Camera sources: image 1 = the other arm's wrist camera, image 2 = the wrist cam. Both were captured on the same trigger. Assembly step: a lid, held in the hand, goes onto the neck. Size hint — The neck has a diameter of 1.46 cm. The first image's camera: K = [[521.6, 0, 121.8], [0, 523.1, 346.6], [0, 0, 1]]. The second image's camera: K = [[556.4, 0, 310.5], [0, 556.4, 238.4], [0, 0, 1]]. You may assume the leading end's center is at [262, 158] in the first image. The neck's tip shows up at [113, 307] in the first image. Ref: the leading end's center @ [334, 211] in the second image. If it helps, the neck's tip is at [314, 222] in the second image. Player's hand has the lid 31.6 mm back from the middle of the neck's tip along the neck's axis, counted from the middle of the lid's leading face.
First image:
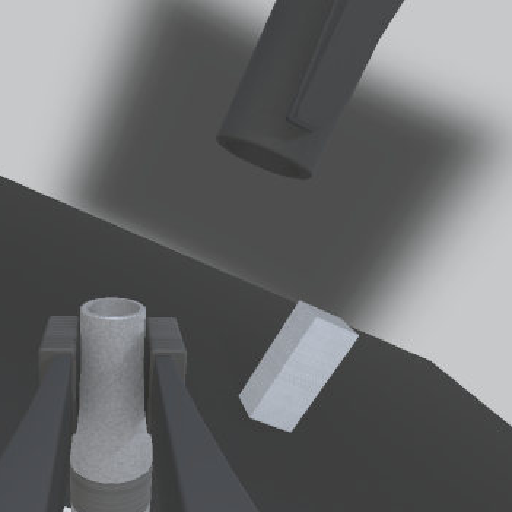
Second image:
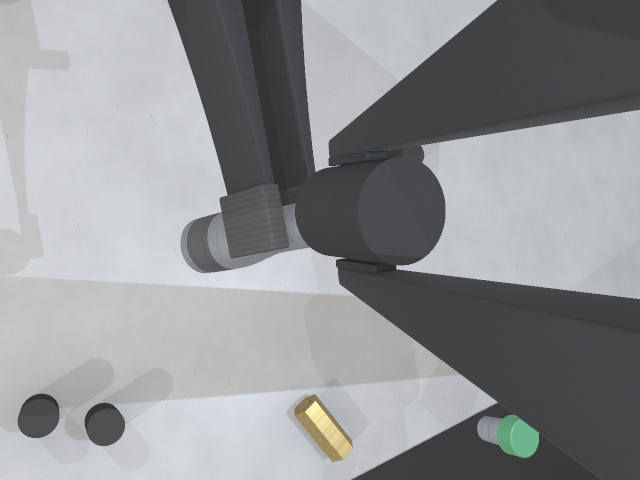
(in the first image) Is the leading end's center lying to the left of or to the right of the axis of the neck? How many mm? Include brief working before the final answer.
Leading end at [262, 158], neck at [113, 307]
Gap along the axis ≈ 31.6 mm
Pushed straight on, it lands at [245, 309]
Its miss has a component of 132.1 px right
Scale that way ≈ 4.51 px/mm
Offset = 132.1 / 4.51 = 29.3 mm
Final answer: 29.3 mm right
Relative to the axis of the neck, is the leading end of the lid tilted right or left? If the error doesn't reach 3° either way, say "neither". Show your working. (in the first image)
Leading end at [262, 158]
20 mm back along its center line: [309, 56]
If it were straight, that would be at [275, 44]
The difference has a component of 38.8 px right
At about 5.44 px/mm, that's 38.8 / 5.44 = 7.1 mm
Its rear end leans asin(7.1 / 20) = 21° that way, so its leading end points left
Final answer: Left
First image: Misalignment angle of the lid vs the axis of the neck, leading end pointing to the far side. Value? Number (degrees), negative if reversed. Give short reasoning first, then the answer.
If it were straight, the lid would be seen about 88° from end-on
It's seen about 100° from end-on
Its rear end leans 100 - 88 = 12° to the far side, so its leading end points to the near side
Final answer: -12
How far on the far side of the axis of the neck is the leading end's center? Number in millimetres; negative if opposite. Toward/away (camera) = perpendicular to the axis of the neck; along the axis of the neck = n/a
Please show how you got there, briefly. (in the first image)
The first image: leading end at [262, 158], neck at [113, 307]
The second image: leading end at [334, 211], neck at [314, 222]
Let g be the gap along the axis, d the offset away from the first image's camera, and s the offset to the right in the first image
s ≈ 29.3 mm
In the first image it looks 30.0 mm out along the axis: 0.95 g + 0.31 d - 0.04 s = 30.0
In the second image it looks -1.6 mm across the axis (down is positive): 0.98 d - 0.18 s = -1.6
Solving: g = 31.6 mm, d = 3.7 mm
Final answer: 3.7
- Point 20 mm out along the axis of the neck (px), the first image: [114, 215]
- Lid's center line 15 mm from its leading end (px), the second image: [370, 211]
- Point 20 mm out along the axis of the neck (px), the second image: [366, 212]
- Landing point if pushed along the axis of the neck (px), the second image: [243, 231]
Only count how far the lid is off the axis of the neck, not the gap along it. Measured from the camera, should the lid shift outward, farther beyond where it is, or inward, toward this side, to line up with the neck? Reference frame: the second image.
Outward
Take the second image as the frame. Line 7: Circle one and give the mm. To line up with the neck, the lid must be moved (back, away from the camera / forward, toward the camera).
Back, away from the camera, 29.5 mm
